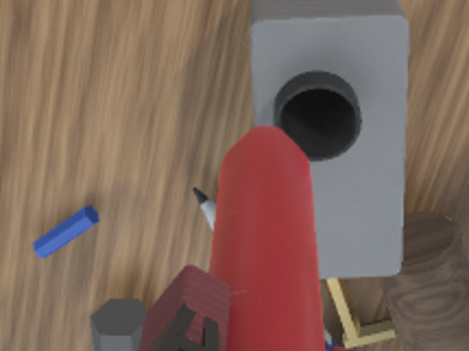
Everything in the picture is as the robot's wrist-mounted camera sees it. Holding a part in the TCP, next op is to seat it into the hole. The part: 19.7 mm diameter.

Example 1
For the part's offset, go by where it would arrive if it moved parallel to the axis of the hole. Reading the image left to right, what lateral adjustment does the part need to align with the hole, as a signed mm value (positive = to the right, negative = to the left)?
+13.0 mm
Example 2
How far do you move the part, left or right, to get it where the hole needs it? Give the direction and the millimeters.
13.0 mm right
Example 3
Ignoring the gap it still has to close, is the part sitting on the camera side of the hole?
Yes
